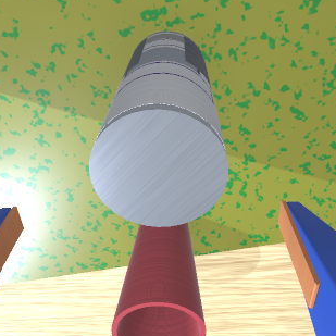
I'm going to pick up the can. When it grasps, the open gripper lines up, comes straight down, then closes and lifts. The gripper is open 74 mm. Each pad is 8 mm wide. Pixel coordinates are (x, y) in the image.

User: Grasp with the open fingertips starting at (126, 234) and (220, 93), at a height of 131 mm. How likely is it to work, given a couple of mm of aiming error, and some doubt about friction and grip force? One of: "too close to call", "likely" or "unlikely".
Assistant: too close to call
